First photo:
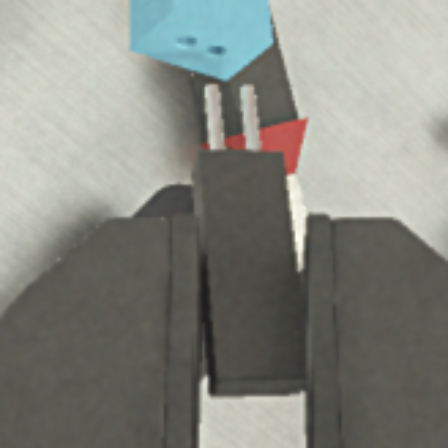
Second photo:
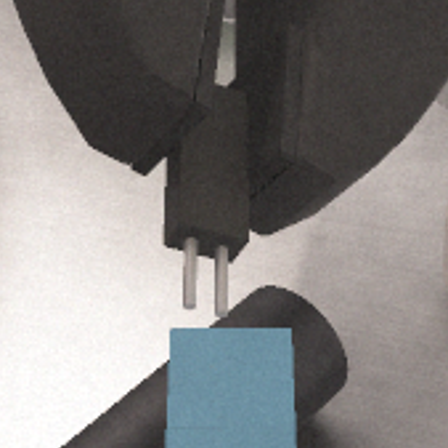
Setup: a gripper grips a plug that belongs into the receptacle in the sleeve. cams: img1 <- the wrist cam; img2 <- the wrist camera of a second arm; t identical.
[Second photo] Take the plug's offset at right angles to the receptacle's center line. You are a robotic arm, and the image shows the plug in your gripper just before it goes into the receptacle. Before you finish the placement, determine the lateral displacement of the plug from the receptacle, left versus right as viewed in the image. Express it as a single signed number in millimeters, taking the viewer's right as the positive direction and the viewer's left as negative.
-2.6 mm
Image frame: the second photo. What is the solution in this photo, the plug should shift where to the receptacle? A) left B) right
B
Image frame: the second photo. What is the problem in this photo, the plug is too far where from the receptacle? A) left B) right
A
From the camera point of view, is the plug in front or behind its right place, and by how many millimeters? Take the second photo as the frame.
In front, 0.7 mm
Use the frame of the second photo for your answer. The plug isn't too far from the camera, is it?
No, it isn't.
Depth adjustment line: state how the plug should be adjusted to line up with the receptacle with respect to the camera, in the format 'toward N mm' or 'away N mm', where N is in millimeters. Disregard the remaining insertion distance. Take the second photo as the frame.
away 0.7 mm
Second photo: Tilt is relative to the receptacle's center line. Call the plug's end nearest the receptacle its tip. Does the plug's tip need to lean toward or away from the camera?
It needs to lean toward the camera.
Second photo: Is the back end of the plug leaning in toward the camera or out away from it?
toward
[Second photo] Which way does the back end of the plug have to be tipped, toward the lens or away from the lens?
Away from the lens
